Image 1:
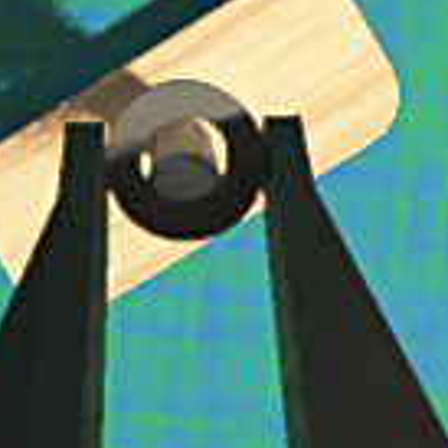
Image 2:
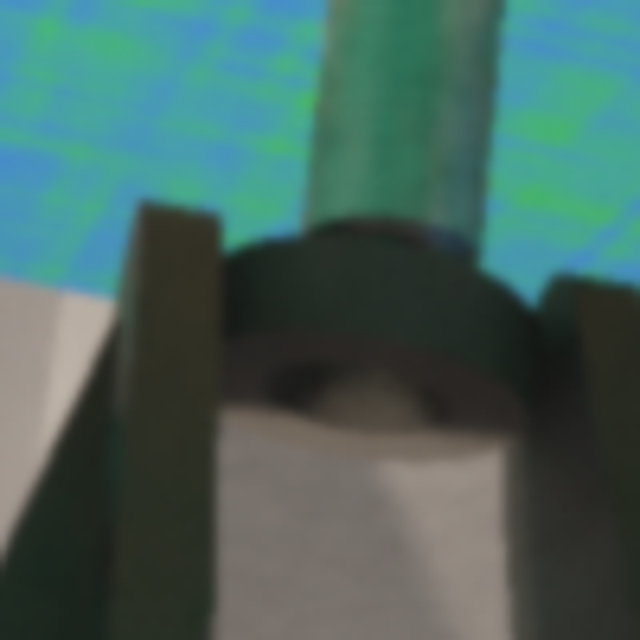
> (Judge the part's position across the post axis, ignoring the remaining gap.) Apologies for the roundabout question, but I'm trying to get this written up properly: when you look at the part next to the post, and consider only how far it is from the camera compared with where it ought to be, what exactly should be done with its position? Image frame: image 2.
Move it closer to the camera
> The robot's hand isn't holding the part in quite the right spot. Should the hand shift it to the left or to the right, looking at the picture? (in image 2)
It should shift it to the right.
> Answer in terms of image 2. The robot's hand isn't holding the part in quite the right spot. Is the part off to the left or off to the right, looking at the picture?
It's off to the left.
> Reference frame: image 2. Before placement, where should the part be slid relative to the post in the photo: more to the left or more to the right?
It should be slid more to the right.
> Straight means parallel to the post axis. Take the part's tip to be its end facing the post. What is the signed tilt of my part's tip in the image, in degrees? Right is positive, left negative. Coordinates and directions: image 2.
3°
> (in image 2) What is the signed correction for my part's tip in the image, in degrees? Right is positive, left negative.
-3°
